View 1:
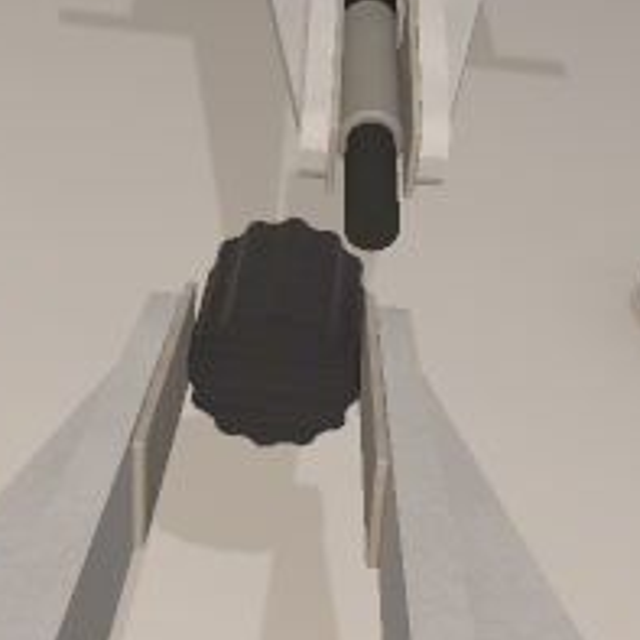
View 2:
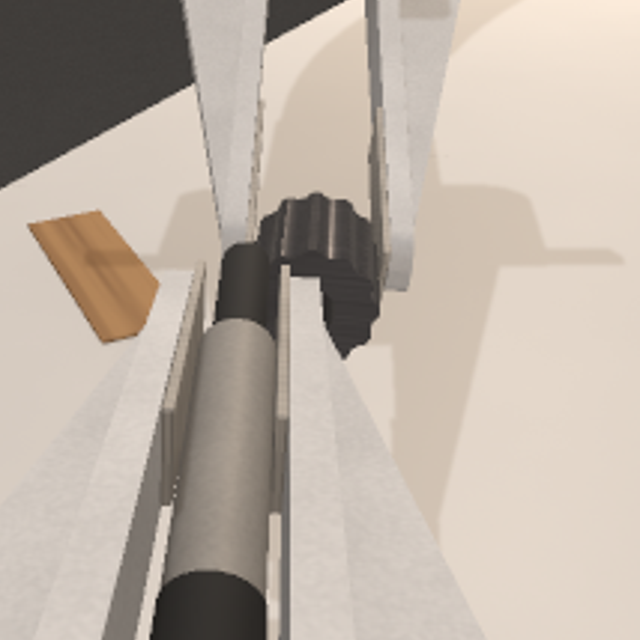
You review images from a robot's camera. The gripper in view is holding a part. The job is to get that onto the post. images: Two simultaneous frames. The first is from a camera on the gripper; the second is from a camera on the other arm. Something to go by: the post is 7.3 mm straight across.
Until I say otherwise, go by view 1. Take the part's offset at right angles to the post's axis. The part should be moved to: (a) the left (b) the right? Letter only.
b

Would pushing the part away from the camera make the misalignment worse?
Yes

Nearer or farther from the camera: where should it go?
nearer

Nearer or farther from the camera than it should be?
farther

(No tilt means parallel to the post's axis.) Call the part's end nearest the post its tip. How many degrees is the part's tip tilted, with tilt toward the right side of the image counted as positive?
2°

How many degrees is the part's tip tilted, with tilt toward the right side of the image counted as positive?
2°
